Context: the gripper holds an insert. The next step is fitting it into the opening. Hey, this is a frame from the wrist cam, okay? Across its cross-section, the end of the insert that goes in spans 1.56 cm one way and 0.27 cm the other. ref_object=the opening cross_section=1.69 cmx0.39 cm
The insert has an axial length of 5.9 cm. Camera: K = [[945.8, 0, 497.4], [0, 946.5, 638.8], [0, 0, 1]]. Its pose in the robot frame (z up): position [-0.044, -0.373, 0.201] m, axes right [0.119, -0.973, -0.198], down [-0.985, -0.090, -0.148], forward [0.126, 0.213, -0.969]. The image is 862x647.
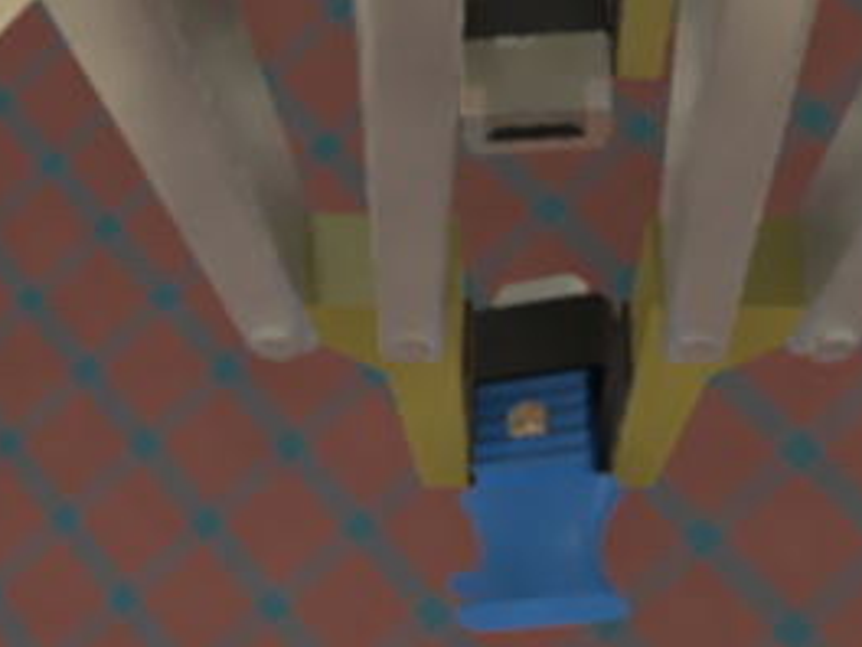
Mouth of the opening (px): [535, 132]
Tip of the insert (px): [538, 285]
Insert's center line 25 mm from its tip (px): [539, 411]
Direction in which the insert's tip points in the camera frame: [0.01, -0.92, 0.39]
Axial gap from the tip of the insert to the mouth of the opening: 24.5 mm
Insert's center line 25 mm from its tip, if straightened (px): [539, 433]
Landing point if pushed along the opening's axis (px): [537, 145]
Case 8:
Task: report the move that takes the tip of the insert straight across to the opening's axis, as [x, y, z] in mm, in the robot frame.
[-0.1, -0.1, 3.4]
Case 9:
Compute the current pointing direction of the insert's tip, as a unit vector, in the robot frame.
[0.96, 0.15, -0.24]
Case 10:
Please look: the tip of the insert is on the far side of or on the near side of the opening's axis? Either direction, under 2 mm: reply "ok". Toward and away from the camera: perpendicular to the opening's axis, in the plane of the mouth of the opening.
Far side
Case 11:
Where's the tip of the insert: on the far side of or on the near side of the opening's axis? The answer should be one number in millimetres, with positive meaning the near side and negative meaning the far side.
-3.4
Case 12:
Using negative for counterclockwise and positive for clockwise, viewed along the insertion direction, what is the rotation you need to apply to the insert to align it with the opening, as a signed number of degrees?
+9°
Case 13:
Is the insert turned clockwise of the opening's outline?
No.
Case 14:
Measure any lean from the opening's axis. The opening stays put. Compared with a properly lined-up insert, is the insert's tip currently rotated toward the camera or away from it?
The tip is rotated 17° away from the camera.
